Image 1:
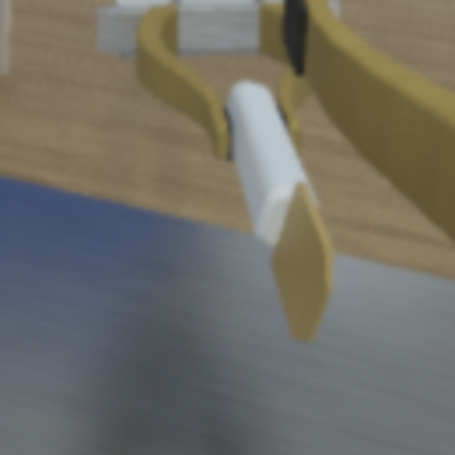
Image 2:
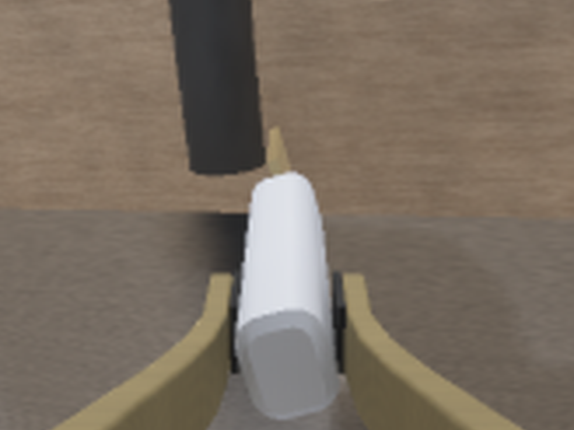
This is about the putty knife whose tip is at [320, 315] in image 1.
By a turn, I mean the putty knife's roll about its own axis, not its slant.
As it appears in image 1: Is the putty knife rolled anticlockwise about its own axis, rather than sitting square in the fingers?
No
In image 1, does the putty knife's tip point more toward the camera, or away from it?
Toward
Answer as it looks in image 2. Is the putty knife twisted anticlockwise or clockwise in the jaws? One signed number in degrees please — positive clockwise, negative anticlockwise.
-16
